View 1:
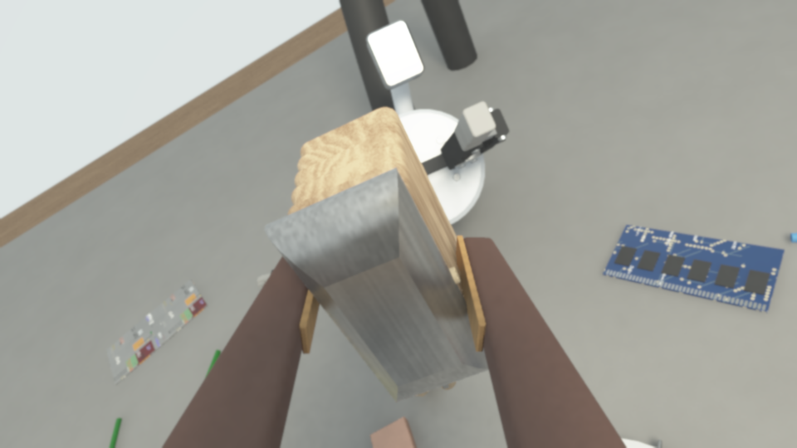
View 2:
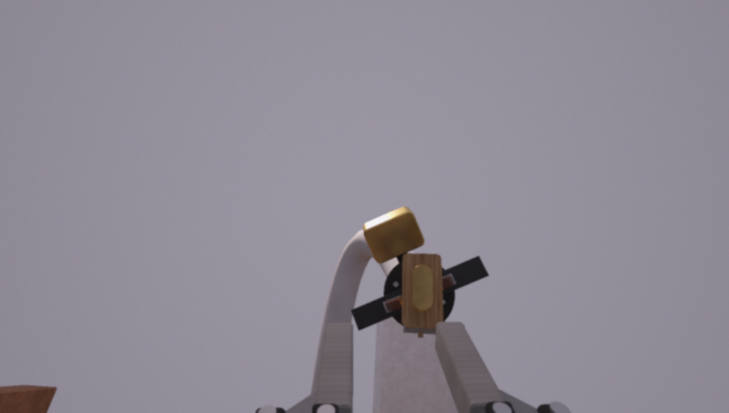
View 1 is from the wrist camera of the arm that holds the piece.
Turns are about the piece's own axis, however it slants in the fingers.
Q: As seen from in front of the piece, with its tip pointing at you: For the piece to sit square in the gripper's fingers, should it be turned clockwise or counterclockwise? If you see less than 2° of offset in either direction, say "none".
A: counterclockwise

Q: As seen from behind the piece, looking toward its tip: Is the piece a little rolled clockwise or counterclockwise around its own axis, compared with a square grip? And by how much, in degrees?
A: counterclockwise, 24.4°
